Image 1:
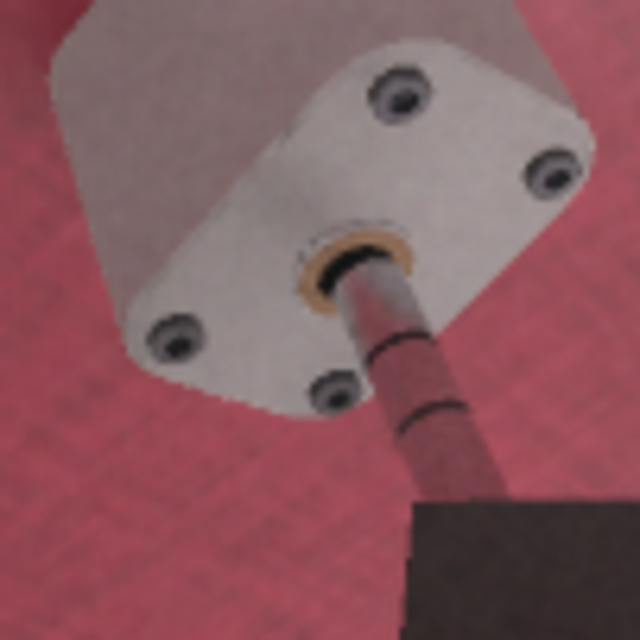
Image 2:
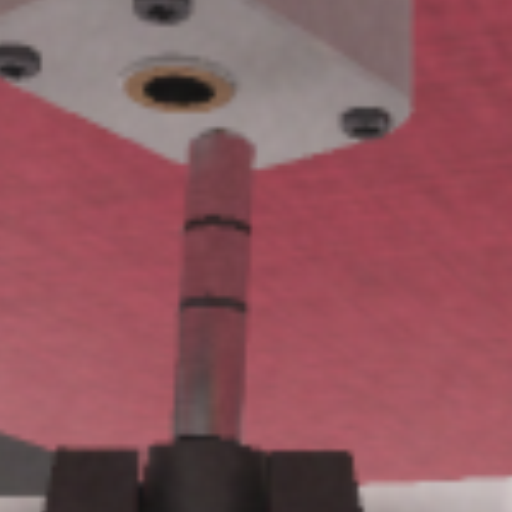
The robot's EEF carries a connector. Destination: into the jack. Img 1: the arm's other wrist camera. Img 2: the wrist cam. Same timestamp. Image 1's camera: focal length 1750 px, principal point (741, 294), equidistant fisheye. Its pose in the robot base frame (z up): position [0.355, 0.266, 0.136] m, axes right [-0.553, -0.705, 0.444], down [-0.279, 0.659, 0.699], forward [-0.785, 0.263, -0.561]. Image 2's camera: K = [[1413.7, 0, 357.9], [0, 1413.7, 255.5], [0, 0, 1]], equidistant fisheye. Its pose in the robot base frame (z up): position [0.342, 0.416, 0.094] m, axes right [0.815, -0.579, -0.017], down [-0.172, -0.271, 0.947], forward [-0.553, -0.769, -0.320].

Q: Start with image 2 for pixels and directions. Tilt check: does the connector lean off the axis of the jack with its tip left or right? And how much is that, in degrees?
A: 0 degrees
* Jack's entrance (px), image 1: (356, 274)
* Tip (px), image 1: (366, 280)
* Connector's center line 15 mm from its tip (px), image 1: (426, 413)
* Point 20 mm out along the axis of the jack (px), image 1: (435, 446)
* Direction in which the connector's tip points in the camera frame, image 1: [-0.44, -0.70, 0.56]
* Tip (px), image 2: (222, 138)
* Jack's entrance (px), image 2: (178, 90)
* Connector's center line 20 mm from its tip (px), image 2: (211, 343)
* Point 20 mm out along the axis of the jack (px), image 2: (165, 290)
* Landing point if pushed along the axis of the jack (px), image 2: (224, 92)
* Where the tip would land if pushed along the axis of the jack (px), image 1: (348, 240)

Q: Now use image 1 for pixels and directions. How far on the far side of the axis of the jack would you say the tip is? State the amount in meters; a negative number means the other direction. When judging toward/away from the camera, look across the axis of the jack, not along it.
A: -0.0044

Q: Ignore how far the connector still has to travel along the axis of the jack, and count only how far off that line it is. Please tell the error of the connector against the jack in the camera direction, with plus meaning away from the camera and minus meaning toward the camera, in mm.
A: -4.4 mm
